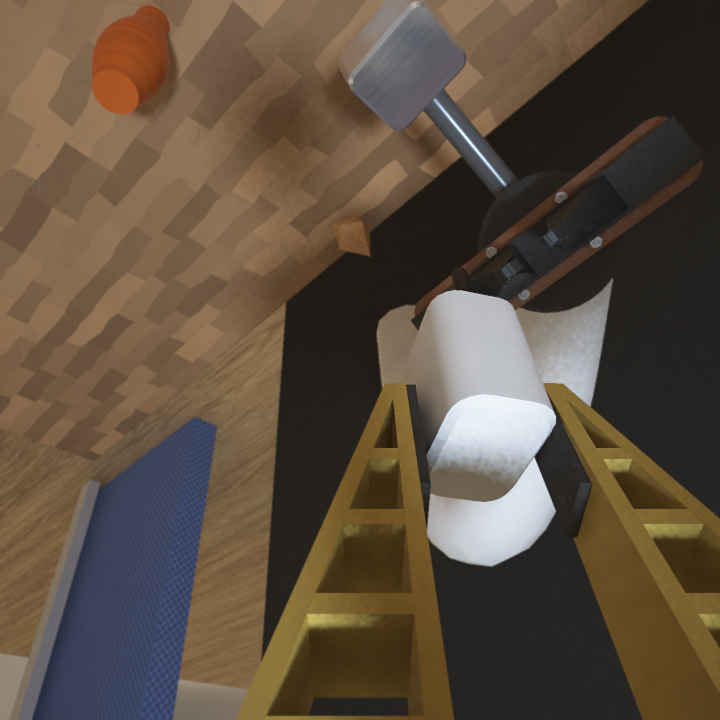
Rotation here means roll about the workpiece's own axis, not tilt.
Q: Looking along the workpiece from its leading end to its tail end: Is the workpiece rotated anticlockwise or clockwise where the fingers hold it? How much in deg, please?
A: 13.7° anticlockwise
